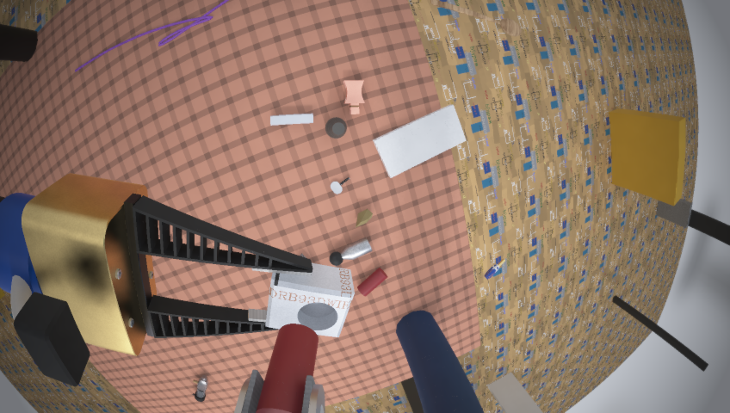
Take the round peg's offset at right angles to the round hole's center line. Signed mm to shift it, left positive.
-9 mm
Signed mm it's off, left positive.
9 mm
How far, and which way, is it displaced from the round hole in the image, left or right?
9 mm left
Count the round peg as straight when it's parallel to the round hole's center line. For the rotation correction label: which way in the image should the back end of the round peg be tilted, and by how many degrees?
Right, 7.8°
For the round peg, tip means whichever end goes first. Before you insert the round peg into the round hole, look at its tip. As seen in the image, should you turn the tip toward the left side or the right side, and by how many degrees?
The left side, 7.8 degrees
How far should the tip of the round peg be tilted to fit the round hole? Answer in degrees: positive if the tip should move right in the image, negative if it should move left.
-7.8°
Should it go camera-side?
No.
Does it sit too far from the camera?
No.
